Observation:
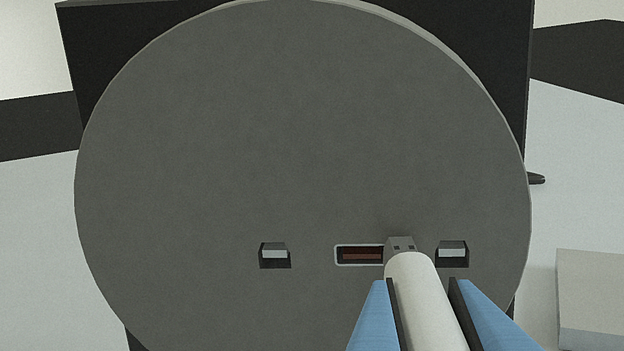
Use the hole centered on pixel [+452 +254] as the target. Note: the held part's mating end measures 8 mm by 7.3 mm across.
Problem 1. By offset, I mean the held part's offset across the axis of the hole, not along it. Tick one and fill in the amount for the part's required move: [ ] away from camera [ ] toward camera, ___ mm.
Away from camera, 4.2 mm
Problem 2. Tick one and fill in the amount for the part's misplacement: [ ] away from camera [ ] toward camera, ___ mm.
Toward camera, 4.2 mm
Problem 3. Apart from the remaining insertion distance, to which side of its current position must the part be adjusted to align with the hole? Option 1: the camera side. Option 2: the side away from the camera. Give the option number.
2
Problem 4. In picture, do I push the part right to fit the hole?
Yes
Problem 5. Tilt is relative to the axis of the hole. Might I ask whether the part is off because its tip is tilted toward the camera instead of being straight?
Yes
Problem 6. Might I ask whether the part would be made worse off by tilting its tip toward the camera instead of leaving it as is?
Yes
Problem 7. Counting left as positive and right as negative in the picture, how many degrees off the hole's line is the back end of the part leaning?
-8°
